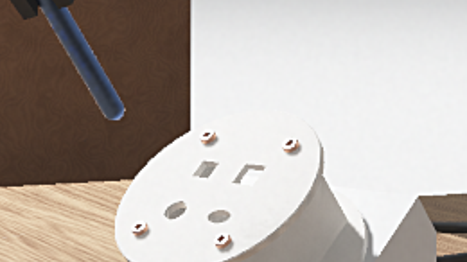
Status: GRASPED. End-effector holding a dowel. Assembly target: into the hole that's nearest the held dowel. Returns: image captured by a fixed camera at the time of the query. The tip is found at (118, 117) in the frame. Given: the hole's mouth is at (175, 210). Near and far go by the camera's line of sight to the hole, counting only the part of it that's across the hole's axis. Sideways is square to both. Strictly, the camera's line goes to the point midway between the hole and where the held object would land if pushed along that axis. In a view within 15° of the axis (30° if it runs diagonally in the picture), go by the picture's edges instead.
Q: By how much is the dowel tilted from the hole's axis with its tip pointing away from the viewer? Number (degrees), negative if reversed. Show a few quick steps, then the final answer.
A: If it were straight, the dowel would be seen about 58° from end-on
It's seen about 62° from end-on
Its back end leans 62 - 58 = 4° away from the viewer, so its tip points toward the viewer
So: -4
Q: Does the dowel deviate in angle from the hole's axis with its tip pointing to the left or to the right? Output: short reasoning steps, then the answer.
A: Tip at (118, 117)
30 mm back along its center line: (66, 28)
If it were straight, that would be at (64, 33)
The difference has a component of 3.4 px to the right
At about 3.9 px/mm, that's 3.4 / 3.9 = 0.9 mm
Its back end leans asin(0.9 / 30) = 2° that way, so its tip points to the left
So: left
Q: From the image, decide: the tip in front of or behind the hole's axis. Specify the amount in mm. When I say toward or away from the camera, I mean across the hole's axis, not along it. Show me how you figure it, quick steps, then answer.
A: Tip at (118, 117), hole at (175, 210)
Gap along the axis ≈ 35.0 mm
Pushed straight in, it lands at (175, 209)
Its miss has a component of 1.0 px away from the viewer
Scale that way ≈ 2.09 px/mm
Offset = 1.0 / 2.09 = 0.5 mm
So: behind, 0.5 mm
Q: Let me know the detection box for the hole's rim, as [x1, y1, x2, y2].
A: [164, 202, 186, 218]
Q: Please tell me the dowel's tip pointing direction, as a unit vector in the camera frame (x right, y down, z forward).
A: [0.42, 0.74, 0.53]
